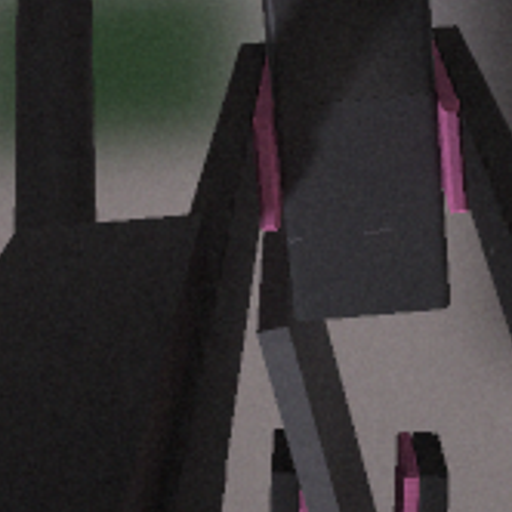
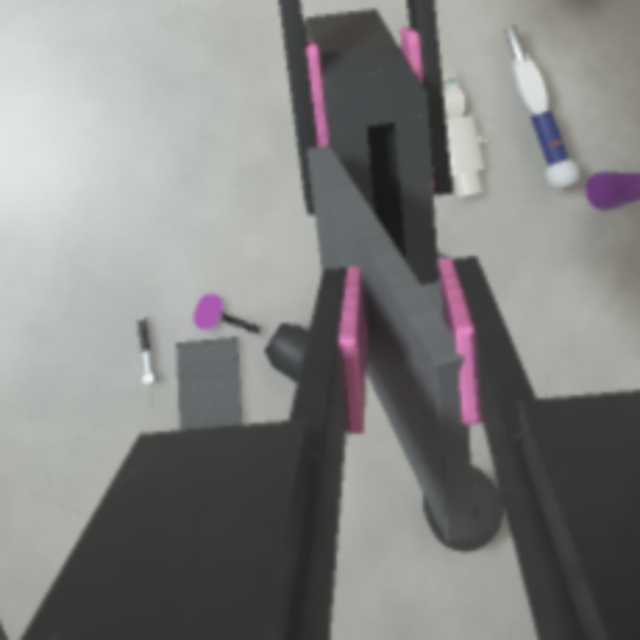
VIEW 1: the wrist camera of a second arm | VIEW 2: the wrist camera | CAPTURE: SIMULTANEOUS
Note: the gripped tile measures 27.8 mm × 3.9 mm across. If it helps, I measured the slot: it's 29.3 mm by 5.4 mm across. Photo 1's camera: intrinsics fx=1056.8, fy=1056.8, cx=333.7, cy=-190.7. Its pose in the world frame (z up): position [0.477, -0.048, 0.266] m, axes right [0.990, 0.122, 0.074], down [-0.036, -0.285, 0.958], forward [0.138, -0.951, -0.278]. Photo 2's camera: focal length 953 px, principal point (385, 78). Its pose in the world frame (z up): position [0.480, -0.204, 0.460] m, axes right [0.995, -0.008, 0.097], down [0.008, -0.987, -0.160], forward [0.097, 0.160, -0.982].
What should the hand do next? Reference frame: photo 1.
Swing the gripped tile's tail end 8 deg to the left, pivoting on its leading end. Shift the gripped tile 12.4 mm to the right. Then slide it straight in.
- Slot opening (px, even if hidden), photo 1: (364, 208)
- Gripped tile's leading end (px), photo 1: (275, 255)
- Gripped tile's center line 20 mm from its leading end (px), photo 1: (309, 378)
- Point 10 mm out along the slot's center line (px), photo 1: (369, 273)
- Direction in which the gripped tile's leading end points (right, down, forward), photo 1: [-0.22, -0.95, -0.23]
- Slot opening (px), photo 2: (387, 194)
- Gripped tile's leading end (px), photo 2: (325, 214)
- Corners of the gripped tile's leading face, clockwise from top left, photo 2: (306, 148), (328, 144), (342, 277), (322, 281)
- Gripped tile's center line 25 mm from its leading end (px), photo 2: (363, 284)
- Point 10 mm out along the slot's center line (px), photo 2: (396, 219)
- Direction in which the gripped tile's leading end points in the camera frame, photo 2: [-0.30, -0.32, 0.90]
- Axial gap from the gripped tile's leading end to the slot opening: 5.4 mm
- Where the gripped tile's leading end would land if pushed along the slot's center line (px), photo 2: (322, 201)
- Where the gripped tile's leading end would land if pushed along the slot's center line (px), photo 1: (271, 219)
